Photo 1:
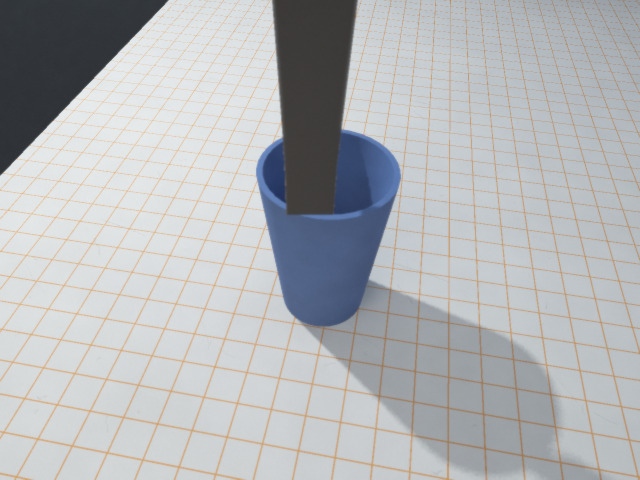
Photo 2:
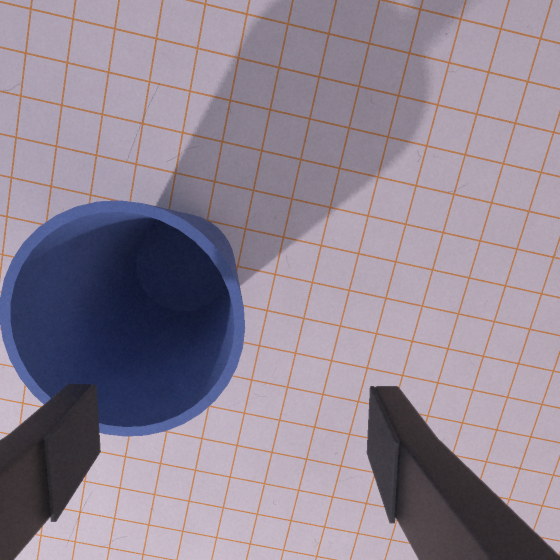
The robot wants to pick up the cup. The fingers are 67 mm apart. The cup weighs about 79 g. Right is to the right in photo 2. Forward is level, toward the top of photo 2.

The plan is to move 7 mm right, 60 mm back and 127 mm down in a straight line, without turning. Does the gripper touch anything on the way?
Yes.
